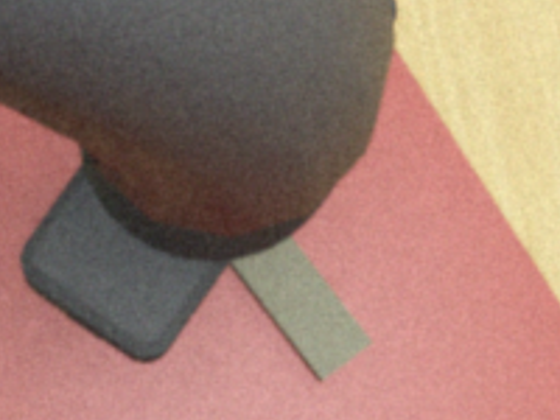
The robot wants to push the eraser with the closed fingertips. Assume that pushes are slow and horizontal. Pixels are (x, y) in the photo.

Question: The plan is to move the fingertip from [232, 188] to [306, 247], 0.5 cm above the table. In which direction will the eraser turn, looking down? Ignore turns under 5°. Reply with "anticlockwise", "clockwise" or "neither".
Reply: clockwise
